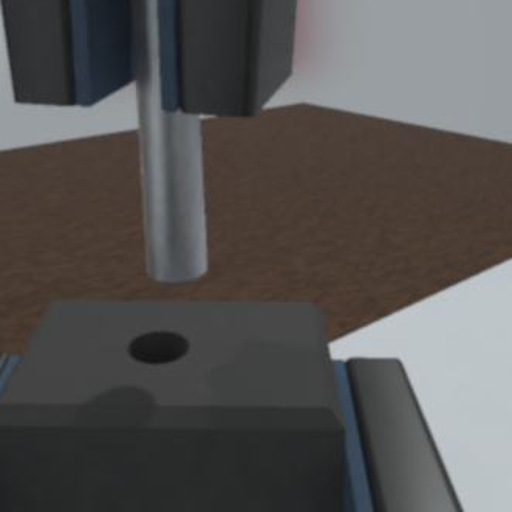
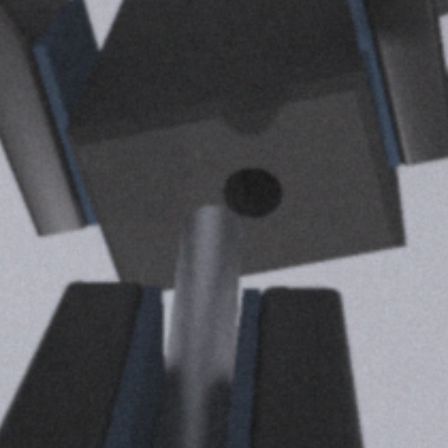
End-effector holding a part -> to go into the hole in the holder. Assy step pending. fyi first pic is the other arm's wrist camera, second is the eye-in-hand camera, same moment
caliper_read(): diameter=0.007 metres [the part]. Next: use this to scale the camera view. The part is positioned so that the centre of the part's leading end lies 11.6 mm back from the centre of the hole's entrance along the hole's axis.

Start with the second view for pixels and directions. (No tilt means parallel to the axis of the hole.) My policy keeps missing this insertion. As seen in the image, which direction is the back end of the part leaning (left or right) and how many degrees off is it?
Right, 3 degrees
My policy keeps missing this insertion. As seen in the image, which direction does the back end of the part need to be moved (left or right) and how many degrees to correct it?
Left, 3 degrees
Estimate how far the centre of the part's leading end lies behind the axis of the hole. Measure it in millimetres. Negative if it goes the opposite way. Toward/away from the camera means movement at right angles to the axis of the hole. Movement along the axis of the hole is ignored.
-3.2
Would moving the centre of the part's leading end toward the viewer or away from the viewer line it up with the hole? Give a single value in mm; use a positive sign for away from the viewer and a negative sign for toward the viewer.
3.2
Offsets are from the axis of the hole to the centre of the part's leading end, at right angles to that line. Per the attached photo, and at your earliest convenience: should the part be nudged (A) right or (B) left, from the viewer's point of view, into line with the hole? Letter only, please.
A
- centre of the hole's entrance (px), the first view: [158, 347]
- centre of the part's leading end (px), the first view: [177, 275]
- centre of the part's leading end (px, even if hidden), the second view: [212, 226]
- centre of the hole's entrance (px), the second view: [252, 193]
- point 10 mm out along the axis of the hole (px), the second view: [247, 243]
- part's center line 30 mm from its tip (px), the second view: [193, 441]
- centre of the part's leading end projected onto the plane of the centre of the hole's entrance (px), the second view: [221, 168]
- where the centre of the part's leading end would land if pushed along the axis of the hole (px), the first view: [178, 367]
